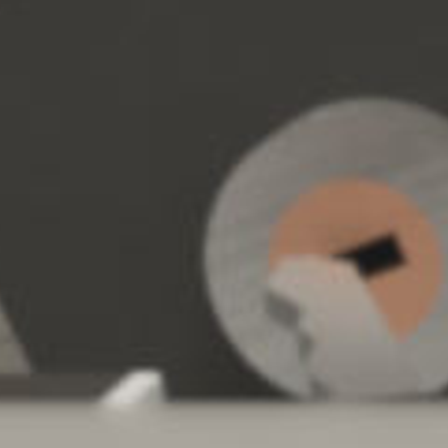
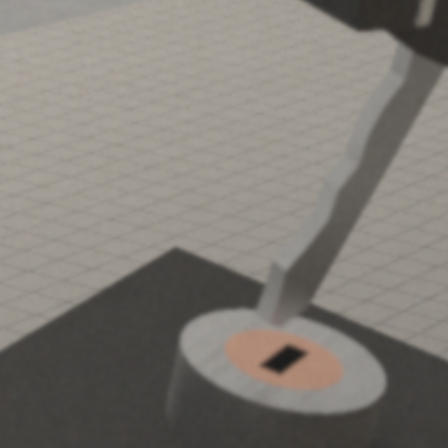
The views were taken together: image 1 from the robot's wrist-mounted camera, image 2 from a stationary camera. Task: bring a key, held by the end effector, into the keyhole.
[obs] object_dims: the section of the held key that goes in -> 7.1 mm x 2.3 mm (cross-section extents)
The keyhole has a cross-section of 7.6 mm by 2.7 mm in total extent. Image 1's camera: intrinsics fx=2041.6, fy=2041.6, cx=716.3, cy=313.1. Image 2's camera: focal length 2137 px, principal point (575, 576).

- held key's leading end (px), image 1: (297, 272)
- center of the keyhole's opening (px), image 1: (356, 265)
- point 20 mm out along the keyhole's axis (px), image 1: (299, 330)
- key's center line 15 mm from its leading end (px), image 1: (327, 333)
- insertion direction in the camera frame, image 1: [0.02, -0.24, 0.97]
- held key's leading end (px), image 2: (268, 320)
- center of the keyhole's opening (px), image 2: (284, 359)
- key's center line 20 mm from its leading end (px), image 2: (359, 159)
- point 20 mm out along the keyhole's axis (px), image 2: (324, 194)
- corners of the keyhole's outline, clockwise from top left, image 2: (257, 366), (288, 343), (310, 353), (280, 375)
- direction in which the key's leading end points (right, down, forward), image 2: [-0.52, 0.82, 0.26]
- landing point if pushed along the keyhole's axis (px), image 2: (258, 361)
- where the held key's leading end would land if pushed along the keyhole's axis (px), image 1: (312, 257)

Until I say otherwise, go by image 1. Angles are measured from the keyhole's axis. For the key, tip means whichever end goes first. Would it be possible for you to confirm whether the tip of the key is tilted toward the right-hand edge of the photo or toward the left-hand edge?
It is tilted toward the left-hand edge.

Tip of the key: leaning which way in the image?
Left

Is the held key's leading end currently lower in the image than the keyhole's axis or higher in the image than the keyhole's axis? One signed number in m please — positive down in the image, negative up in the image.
-0.0006

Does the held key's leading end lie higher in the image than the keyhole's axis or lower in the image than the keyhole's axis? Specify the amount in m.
0.0006 m higher

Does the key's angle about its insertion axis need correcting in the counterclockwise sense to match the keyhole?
Yes.

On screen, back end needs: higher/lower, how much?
Higher, 3.9°

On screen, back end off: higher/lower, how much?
Lower, 3.9°

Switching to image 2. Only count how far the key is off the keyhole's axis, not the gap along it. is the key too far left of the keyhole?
yes

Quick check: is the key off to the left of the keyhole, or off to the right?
It's off to the left.
